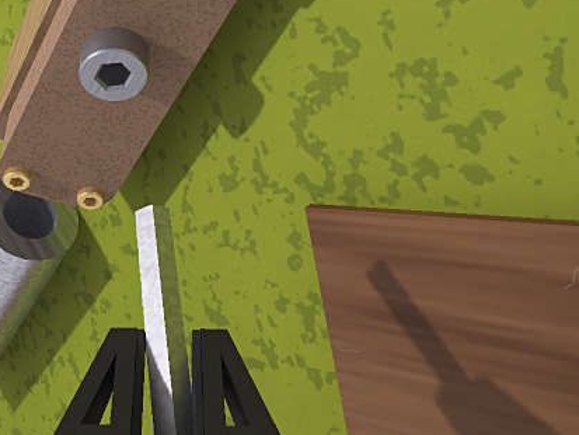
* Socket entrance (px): (113, 76)
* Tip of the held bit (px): (152, 213)
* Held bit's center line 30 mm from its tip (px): (172, 409)
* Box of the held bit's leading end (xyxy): [135, 202, 168, 223]
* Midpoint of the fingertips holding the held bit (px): (168, 340)
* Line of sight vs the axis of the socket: 42°
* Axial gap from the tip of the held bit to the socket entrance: 34 mm
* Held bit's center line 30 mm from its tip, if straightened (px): (152, 399)
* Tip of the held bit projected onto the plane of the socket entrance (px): (151, 73)
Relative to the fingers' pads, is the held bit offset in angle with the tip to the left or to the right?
Left
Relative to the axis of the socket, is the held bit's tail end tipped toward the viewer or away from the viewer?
Away
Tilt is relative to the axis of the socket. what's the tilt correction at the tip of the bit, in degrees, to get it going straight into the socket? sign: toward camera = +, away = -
-7°
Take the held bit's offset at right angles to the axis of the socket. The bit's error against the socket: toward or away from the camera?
Toward
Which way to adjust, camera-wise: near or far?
Far.
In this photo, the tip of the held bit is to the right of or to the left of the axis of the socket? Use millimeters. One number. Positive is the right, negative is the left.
8
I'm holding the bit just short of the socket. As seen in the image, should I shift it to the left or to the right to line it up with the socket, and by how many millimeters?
To the left, 8 mm
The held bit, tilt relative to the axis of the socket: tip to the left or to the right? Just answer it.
Left
